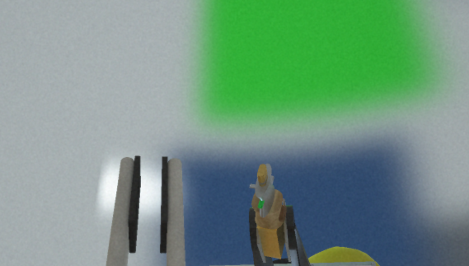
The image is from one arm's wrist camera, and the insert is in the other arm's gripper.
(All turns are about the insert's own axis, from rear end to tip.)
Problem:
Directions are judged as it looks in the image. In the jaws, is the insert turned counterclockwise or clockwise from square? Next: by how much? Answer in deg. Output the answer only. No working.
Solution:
14.4° clockwise
